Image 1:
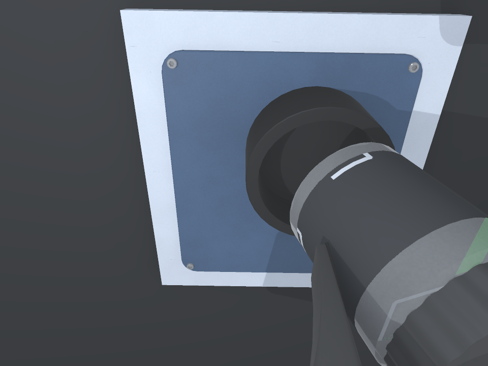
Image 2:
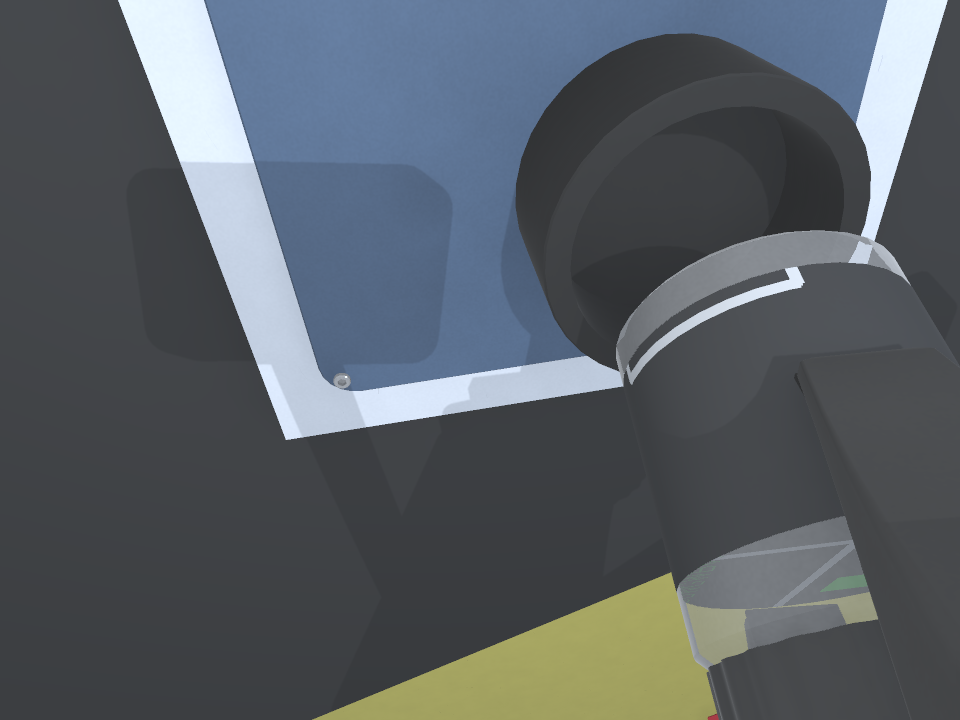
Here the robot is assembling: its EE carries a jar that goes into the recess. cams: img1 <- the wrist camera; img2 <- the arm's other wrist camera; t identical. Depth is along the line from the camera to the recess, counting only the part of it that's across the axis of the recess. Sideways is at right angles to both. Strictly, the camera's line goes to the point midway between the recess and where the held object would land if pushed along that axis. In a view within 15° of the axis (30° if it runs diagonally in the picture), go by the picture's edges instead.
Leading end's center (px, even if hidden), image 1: [345, 197]
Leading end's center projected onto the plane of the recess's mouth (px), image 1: [336, 176]
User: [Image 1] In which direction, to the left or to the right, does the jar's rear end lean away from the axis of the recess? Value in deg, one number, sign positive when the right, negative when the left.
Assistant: 15
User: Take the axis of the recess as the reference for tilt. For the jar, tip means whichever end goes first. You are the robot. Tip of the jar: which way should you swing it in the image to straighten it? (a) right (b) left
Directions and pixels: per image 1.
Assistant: a
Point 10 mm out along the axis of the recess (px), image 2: [727, 273]
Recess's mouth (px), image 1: [320, 180]
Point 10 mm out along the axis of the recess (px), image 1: [325, 192]
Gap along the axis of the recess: 17 mm
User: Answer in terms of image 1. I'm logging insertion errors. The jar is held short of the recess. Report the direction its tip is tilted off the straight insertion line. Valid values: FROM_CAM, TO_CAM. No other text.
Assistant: TO_CAM
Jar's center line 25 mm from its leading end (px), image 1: [384, 238]
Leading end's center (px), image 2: [747, 320]
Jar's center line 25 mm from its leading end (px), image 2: [795, 437]
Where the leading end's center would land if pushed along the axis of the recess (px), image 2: [711, 276]
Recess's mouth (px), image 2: [706, 248]
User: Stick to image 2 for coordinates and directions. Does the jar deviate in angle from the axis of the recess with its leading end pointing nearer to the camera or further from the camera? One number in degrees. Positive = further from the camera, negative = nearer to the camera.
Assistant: -13
